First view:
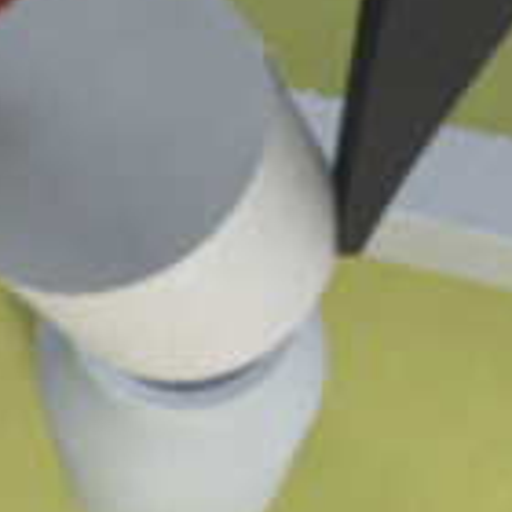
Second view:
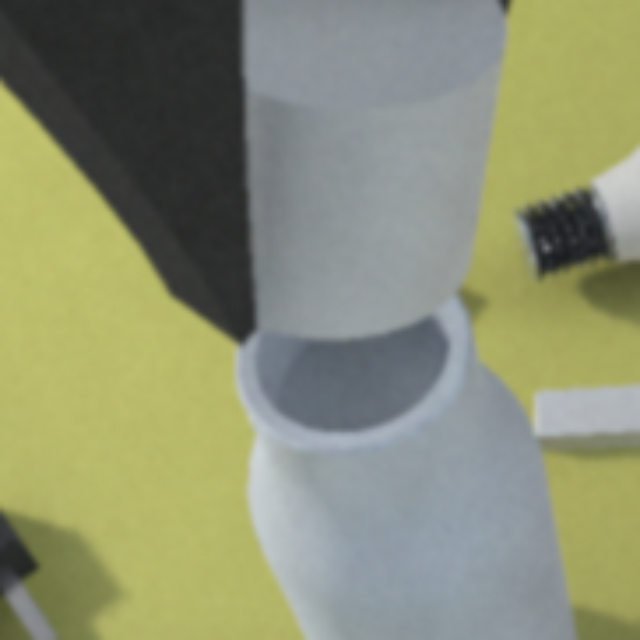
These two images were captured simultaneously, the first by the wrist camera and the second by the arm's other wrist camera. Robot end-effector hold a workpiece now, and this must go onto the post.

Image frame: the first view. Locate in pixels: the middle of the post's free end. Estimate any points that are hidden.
(184, 294)
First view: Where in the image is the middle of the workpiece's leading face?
(188, 232)
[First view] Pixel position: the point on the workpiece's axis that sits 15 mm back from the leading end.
(145, 181)
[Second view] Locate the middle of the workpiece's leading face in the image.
(320, 237)
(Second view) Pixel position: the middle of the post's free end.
(351, 347)
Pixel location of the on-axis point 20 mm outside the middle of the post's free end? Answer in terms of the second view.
(319, 251)
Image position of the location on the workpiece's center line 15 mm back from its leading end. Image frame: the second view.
(329, 131)
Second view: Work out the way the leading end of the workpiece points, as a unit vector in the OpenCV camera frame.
[-0.07, 0.77, 0.64]
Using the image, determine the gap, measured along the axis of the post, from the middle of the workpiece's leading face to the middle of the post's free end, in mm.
23.1 mm
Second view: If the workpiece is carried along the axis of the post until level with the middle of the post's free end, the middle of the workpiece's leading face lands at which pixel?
(357, 350)
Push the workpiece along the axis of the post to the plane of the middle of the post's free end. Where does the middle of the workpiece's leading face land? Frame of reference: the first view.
(184, 287)
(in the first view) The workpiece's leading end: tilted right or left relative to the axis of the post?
right
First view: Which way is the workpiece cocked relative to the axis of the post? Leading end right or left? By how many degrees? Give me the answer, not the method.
right, 19 degrees
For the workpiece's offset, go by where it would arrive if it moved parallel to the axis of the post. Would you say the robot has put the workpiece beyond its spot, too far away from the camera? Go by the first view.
Yes
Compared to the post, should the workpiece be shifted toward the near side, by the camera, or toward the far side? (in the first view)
Toward the near side, 0.9 mm.
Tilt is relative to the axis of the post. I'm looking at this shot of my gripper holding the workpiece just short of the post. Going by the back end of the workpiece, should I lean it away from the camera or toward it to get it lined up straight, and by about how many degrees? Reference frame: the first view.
Toward the camera, 3°
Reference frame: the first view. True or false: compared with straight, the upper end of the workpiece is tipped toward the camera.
False
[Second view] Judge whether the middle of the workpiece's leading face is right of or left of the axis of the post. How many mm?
right, 0.6 mm
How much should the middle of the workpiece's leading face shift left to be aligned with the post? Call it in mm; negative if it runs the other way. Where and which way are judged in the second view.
0.6
